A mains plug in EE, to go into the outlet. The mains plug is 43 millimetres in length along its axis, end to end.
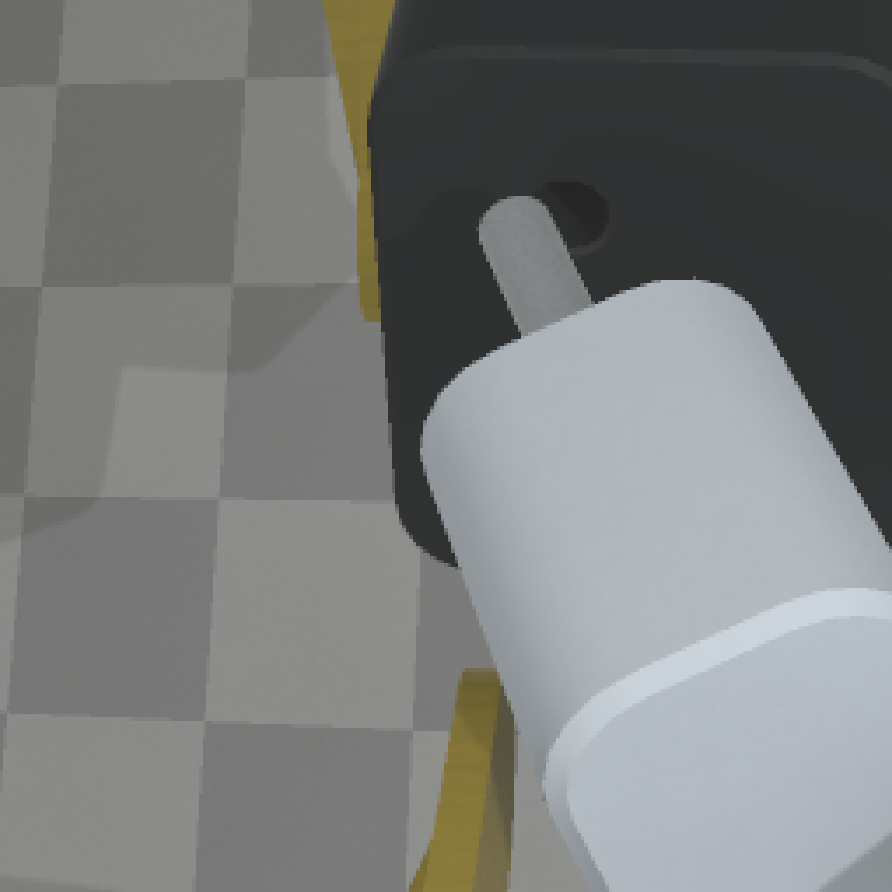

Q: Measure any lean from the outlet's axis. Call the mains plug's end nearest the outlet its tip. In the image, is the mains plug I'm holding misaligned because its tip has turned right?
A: No
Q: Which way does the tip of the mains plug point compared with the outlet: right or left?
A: Left
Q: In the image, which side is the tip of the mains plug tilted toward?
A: Left
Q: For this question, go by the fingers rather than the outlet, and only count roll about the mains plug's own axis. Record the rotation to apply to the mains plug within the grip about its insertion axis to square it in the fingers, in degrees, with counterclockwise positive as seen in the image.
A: -17.0°
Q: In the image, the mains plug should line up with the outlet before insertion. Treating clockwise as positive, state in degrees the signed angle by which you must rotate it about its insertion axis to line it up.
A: +17.2°
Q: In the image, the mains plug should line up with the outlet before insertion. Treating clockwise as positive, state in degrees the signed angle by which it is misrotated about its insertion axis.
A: -17.2°
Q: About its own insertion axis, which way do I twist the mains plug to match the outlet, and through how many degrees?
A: Clockwise, through 17.2 degrees.
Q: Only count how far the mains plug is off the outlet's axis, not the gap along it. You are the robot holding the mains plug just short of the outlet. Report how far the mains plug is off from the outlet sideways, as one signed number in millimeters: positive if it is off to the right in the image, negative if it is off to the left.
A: -1 mm
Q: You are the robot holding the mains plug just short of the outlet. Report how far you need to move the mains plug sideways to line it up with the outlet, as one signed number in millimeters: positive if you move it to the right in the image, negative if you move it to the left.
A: +1 mm
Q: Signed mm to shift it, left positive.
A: -1 mm
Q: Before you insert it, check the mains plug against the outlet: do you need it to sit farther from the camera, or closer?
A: Farther
